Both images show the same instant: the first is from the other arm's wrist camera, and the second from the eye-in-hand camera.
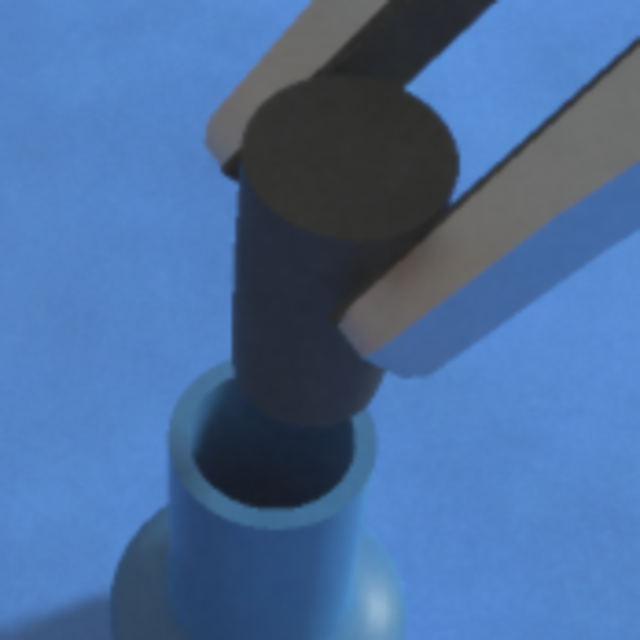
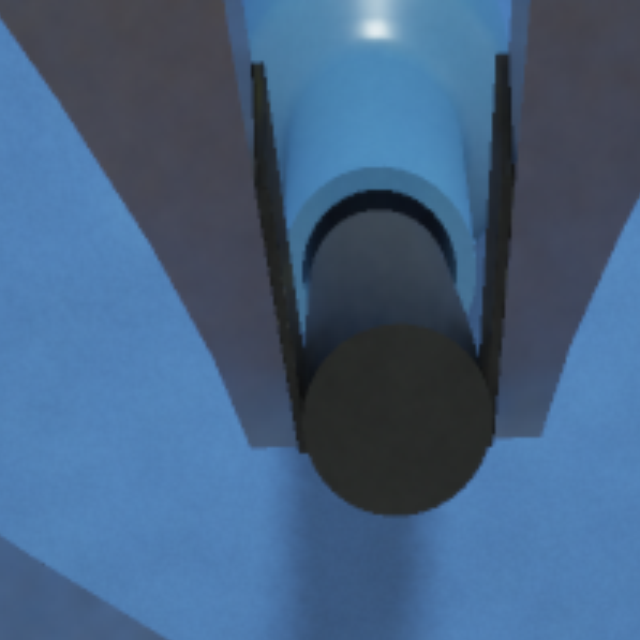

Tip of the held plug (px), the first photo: (307, 363)
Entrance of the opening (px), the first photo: (271, 437)
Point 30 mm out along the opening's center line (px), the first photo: (288, 247)
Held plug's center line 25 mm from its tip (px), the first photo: (341, 193)
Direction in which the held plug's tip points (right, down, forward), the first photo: [0.02, 0.55, 0.83]
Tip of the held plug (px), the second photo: (379, 287)
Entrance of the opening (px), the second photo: (379, 274)
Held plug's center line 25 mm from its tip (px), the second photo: (394, 400)
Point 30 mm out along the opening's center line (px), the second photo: (385, 413)
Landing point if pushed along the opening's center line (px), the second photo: (377, 241)
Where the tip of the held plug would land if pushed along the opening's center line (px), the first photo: (300, 424)

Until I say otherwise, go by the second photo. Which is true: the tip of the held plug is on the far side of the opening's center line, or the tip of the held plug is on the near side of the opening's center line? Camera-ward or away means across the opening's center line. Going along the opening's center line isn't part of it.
Near side

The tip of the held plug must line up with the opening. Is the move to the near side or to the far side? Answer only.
Far side

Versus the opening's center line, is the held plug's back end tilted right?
Yes

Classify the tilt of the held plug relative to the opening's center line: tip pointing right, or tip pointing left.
Left

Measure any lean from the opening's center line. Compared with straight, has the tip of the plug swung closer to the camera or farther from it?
farther

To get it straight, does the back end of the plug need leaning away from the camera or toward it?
Away from the camera
